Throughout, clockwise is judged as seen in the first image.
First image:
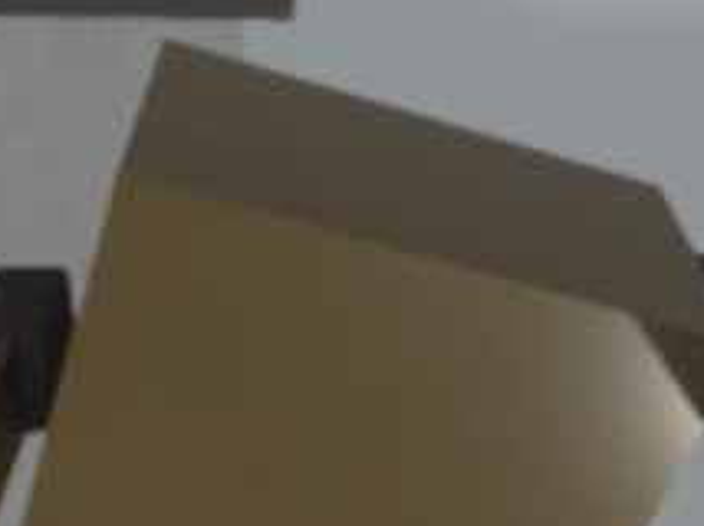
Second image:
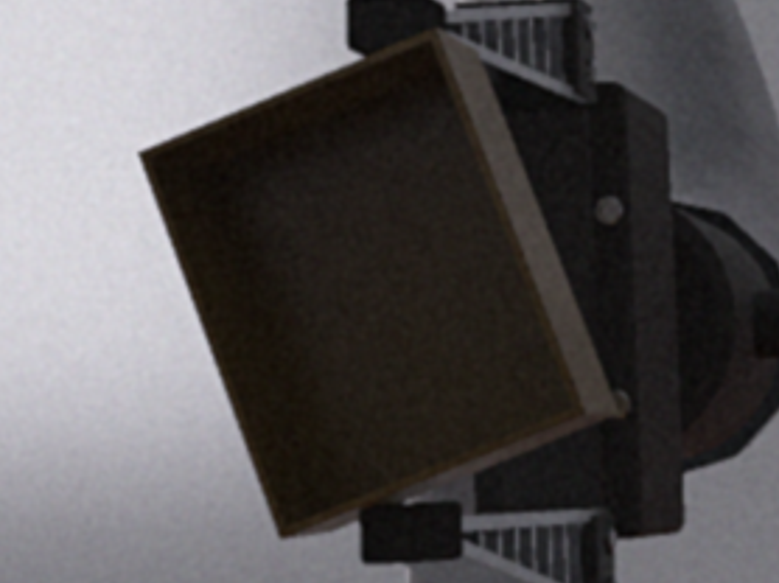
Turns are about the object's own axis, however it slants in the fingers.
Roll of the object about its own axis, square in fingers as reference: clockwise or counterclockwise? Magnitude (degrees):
Clockwise, 19°

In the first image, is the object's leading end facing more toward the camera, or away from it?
Away
